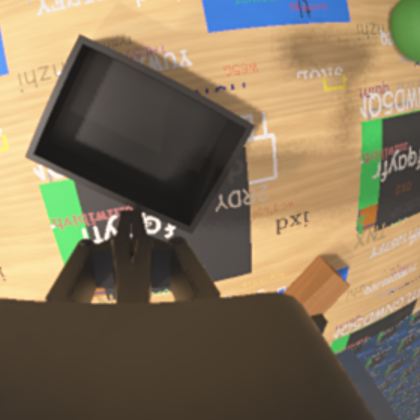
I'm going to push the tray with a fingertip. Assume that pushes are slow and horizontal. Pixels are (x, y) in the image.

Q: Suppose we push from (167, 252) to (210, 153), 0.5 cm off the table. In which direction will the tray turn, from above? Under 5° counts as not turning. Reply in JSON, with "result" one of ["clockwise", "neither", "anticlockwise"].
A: {"result": "anticlockwise"}
